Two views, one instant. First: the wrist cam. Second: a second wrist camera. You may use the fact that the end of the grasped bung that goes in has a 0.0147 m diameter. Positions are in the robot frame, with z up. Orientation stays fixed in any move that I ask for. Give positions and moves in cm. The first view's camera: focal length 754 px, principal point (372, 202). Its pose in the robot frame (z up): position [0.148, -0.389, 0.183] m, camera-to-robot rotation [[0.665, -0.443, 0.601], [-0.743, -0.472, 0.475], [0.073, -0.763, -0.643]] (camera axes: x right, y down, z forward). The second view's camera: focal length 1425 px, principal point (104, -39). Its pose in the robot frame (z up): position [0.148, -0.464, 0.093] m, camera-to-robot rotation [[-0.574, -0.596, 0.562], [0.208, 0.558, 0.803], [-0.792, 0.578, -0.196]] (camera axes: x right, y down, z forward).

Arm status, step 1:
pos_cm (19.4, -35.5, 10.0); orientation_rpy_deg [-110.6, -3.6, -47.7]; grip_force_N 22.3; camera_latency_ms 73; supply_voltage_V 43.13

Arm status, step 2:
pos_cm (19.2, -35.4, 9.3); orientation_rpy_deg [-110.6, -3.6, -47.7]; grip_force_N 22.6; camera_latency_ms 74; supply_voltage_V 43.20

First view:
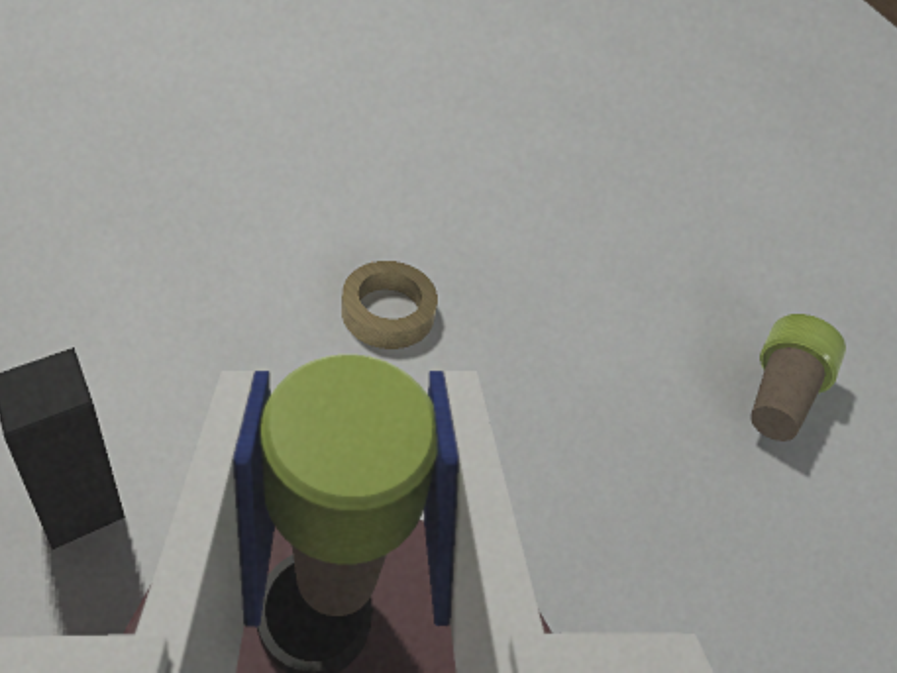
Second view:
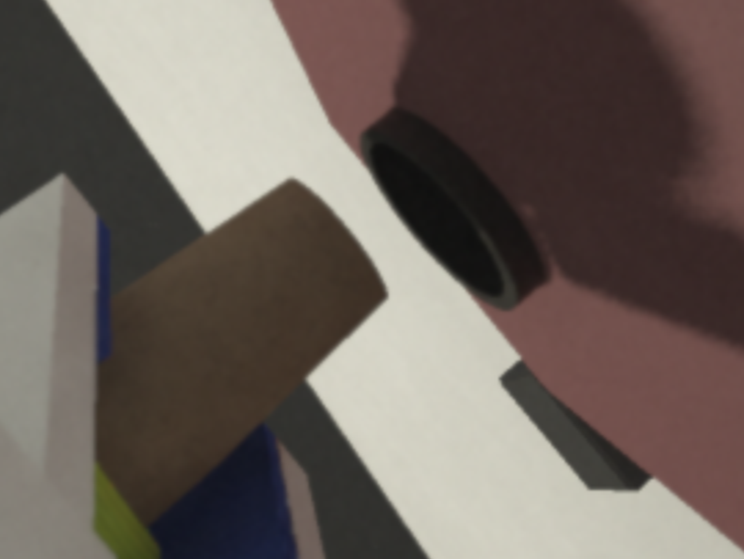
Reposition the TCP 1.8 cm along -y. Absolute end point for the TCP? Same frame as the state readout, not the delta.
(19.2, -37.2, 9.3)
